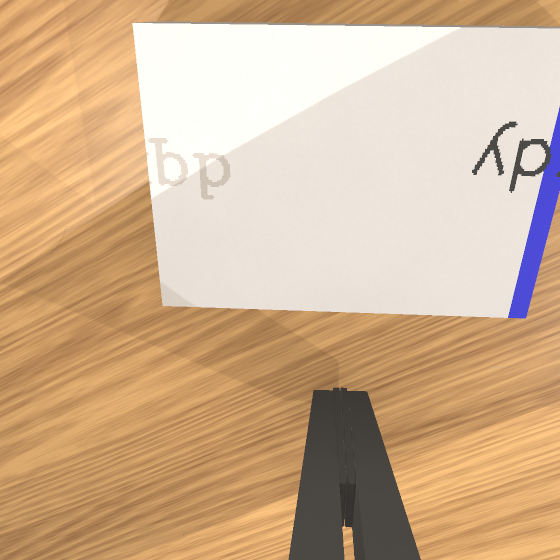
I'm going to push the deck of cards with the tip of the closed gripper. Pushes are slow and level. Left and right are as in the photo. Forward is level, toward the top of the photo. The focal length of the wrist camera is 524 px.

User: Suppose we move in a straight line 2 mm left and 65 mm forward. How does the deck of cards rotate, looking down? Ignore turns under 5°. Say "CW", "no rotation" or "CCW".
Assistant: no rotation

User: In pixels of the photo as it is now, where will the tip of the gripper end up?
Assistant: (345, 177)

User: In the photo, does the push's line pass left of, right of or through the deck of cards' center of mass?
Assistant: Through it
